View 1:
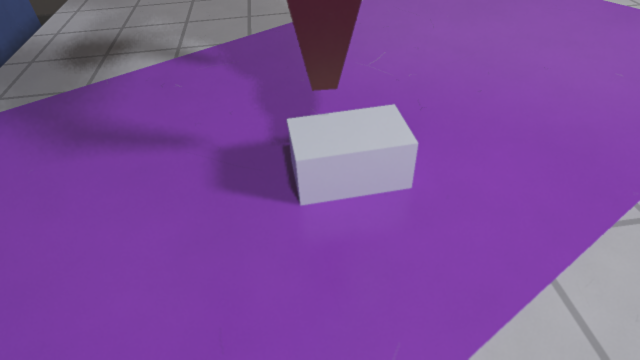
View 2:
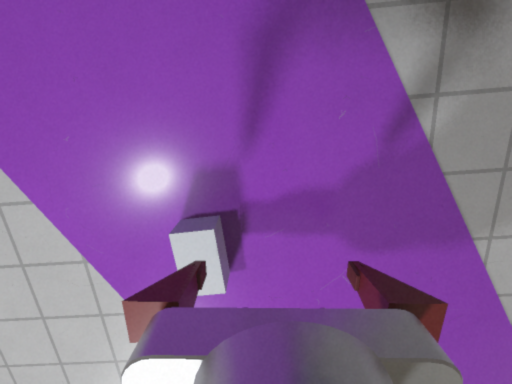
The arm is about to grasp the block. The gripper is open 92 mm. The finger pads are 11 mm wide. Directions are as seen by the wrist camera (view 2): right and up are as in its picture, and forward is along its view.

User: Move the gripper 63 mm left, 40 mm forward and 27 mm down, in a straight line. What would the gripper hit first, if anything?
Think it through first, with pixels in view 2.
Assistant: Path of the gripper's tip: (276, 268) to (195, 285)
Height above the table: 46 mm to 17 mm
Nothing is in the way.
Answer: Nothing
